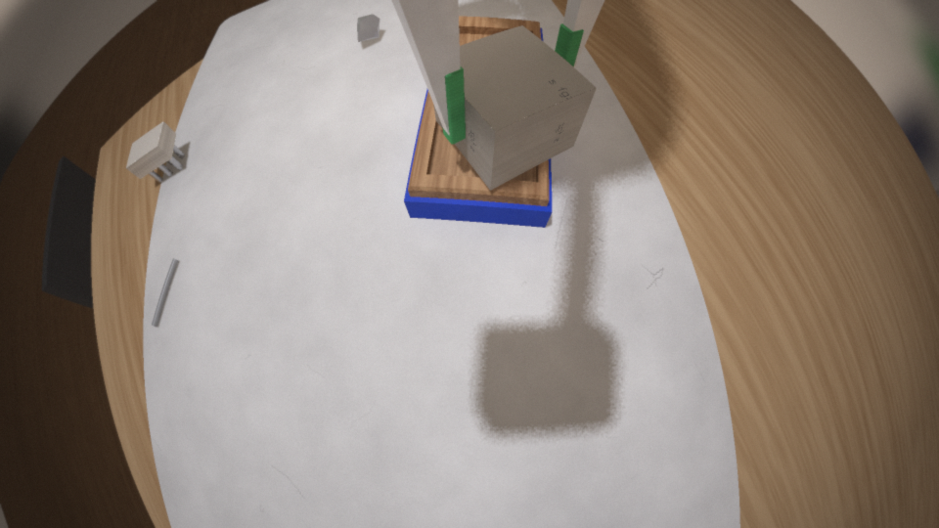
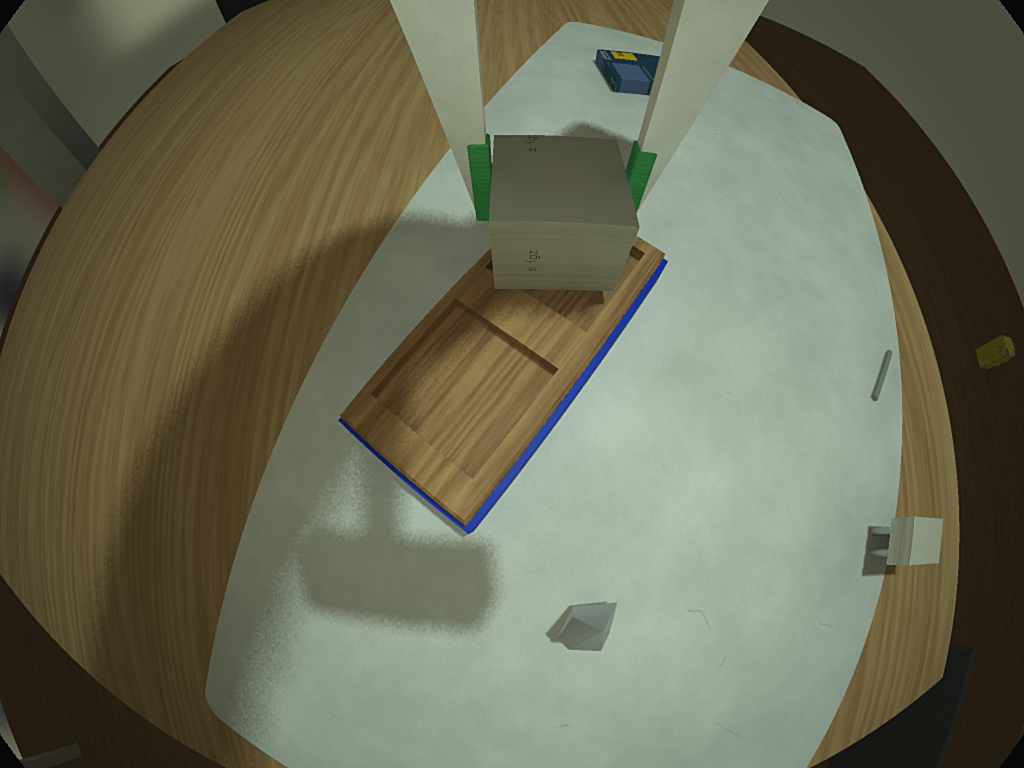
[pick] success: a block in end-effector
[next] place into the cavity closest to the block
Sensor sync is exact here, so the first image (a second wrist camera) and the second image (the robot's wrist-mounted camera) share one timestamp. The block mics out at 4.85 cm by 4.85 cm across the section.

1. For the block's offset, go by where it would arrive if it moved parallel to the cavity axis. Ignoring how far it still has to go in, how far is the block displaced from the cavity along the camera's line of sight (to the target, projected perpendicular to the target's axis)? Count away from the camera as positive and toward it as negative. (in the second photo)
+4 mm

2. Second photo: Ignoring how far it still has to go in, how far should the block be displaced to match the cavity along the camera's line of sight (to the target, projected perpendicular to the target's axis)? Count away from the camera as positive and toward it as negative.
-4 mm

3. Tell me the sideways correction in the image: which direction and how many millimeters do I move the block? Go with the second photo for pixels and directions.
Right, 8 mm

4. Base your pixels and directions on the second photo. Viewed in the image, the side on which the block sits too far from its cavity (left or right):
Left
